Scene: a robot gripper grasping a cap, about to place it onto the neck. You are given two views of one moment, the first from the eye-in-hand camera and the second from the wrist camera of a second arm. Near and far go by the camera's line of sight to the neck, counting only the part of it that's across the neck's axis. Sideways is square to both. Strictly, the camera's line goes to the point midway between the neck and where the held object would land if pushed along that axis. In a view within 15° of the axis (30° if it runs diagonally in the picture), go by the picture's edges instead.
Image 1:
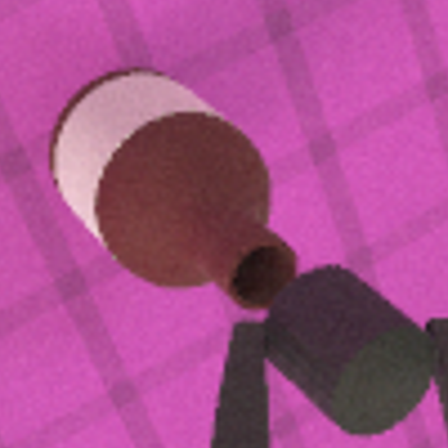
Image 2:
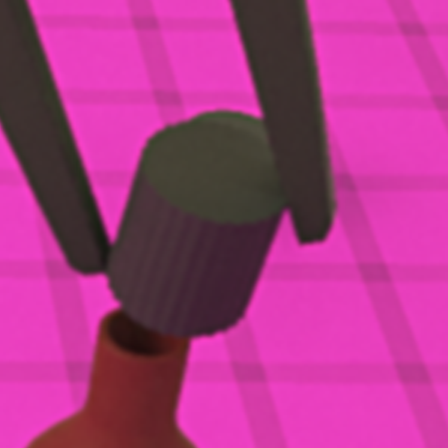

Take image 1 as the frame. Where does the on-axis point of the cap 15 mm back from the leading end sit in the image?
[375, 373]
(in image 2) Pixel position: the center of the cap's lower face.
[177, 285]
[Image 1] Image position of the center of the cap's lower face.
[312, 318]
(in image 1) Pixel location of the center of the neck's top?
[263, 275]
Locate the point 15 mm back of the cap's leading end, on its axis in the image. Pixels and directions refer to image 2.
[211, 187]
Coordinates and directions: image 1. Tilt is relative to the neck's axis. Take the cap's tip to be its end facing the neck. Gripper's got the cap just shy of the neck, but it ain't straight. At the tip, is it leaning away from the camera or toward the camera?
Toward
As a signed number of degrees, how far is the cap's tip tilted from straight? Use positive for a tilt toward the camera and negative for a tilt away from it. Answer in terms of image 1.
+8°
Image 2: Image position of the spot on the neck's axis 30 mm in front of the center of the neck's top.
[183, 116]
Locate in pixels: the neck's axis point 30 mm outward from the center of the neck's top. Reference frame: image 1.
[365, 371]
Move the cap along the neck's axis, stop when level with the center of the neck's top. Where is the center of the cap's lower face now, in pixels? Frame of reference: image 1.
[282, 289]
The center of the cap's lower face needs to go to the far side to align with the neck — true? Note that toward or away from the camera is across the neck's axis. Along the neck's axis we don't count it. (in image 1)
no
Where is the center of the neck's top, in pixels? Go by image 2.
[145, 331]
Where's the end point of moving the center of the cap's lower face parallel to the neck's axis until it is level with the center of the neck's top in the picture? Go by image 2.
[165, 351]
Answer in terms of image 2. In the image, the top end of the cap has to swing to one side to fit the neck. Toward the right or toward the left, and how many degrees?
Toward the left, 6°
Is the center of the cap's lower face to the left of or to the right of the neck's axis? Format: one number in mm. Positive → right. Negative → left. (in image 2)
2.8
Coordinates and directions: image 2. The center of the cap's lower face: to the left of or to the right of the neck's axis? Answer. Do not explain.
right
